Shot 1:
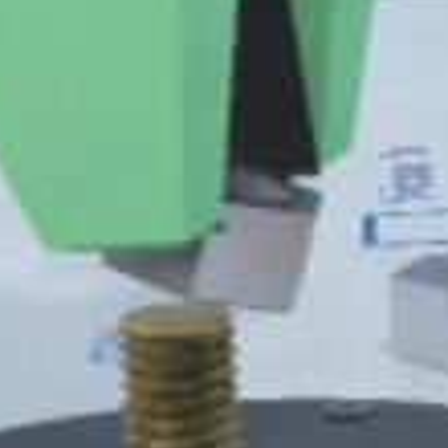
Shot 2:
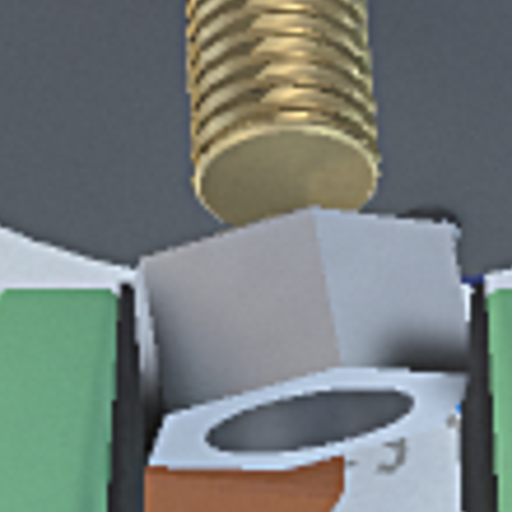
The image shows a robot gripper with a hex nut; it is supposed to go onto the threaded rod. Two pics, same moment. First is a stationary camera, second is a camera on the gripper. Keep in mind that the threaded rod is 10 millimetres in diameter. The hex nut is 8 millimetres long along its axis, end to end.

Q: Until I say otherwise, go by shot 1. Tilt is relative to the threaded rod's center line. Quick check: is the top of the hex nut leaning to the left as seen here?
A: No.
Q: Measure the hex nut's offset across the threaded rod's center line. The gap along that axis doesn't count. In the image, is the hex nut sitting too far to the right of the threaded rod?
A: Yes
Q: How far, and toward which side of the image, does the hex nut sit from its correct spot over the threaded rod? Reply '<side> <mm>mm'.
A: right 2.2mm
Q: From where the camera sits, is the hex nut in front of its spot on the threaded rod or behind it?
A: in front
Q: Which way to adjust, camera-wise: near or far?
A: Far.
